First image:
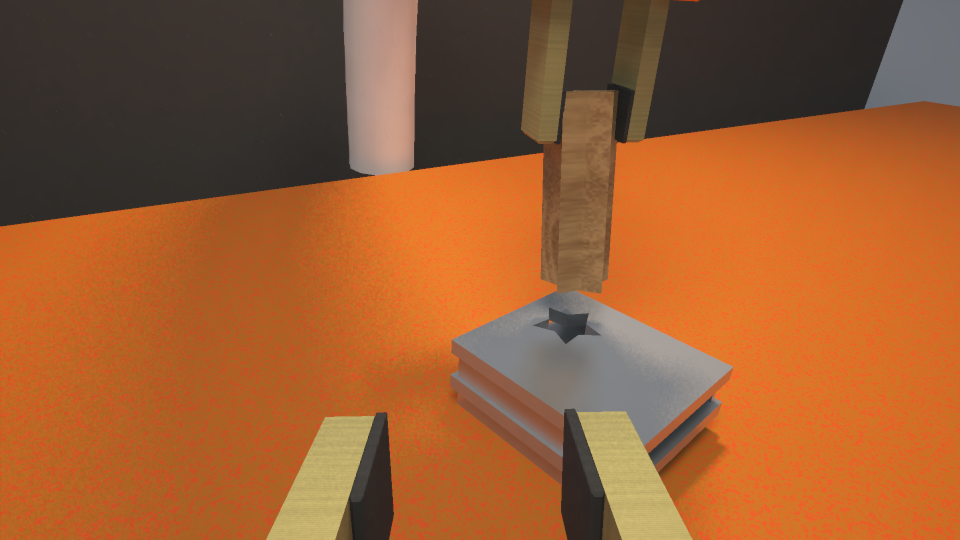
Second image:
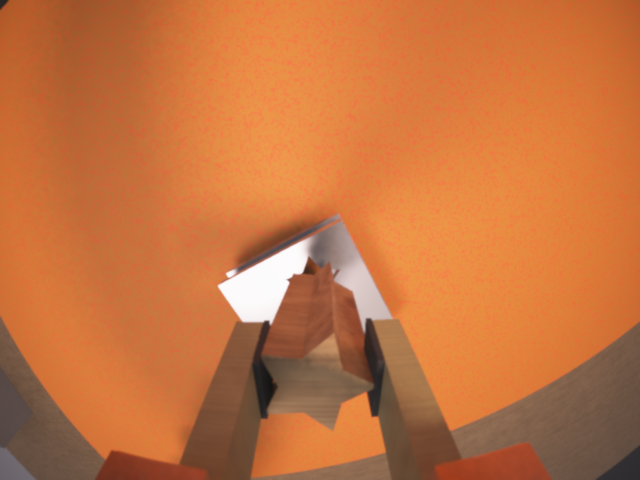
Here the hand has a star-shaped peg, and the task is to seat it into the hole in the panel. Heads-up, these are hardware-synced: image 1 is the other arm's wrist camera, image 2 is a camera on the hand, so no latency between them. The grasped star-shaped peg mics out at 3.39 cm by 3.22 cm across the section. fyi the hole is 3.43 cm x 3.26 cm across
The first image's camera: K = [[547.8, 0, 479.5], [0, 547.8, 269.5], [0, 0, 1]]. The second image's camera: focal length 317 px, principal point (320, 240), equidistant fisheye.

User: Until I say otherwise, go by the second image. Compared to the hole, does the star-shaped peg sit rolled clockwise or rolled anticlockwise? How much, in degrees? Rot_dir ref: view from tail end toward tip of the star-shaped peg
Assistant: clockwise, 28°
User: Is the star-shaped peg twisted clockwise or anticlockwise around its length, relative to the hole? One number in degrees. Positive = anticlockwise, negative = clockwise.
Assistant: -28
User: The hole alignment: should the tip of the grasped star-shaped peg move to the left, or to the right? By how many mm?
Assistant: left, 3 mm
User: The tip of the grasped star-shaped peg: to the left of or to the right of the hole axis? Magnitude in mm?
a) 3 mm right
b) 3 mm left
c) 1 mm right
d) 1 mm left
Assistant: a
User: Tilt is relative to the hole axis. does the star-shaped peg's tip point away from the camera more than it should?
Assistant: yes
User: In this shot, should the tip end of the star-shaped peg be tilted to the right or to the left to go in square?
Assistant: It should be tilted to the left.
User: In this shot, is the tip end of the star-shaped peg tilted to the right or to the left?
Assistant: It's tilted to the right.
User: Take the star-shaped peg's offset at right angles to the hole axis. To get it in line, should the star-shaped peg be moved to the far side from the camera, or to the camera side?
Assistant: To the far side from the camera, 4 mm.
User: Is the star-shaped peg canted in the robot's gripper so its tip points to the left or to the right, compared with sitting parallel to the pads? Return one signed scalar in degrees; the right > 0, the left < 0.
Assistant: 2
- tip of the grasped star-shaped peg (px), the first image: (575, 282)
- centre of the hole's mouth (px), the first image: (567, 324)
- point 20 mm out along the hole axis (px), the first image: (572, 290)
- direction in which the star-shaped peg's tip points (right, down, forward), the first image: [0.02, 0.94, 0.33]
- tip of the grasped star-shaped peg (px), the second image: (319, 291)
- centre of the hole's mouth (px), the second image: (314, 282)
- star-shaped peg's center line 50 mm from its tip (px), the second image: (317, 329)
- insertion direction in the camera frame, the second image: [-0.02, -0.27, 0.96]
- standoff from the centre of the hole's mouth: 21 mm
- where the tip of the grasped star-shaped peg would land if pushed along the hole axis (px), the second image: (319, 276)
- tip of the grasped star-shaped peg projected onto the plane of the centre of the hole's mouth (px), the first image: (570, 319)
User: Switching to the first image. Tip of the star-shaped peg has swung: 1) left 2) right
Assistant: 2
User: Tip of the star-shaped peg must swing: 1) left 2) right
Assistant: 1
